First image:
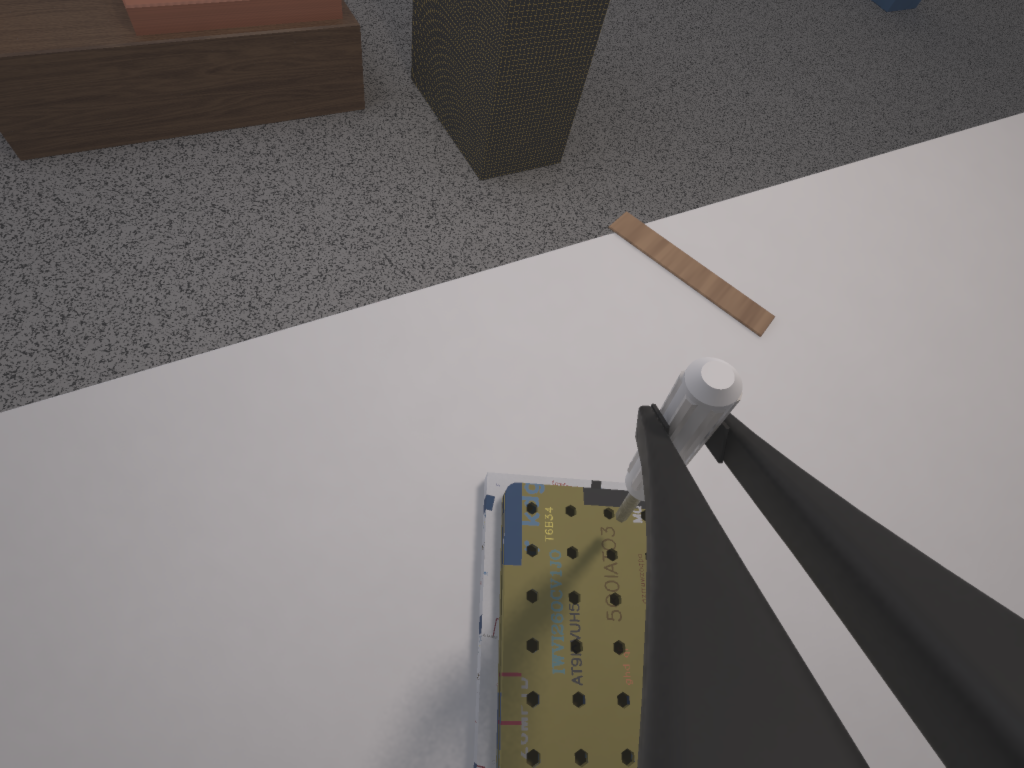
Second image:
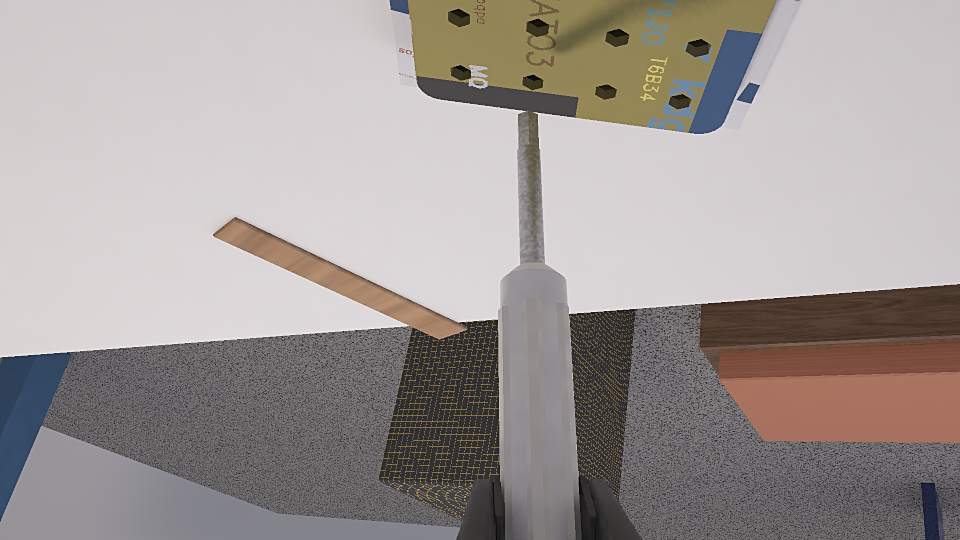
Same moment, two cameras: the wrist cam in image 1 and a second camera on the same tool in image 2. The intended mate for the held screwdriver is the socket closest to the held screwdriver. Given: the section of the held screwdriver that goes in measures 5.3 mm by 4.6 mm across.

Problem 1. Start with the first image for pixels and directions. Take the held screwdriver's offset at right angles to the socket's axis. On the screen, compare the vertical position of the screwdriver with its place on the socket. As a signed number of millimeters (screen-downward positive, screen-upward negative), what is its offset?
+6.2 mm

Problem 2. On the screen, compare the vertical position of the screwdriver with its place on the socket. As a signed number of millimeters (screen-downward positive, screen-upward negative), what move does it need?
-6.2 mm

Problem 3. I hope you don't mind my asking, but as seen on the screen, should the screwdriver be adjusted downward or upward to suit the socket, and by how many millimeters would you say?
Upward, 6.2 mm

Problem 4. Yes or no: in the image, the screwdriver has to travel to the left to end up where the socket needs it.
No

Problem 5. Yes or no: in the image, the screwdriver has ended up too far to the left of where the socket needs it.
Yes

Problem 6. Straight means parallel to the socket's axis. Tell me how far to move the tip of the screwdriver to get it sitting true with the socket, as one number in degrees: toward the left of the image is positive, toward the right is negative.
10°
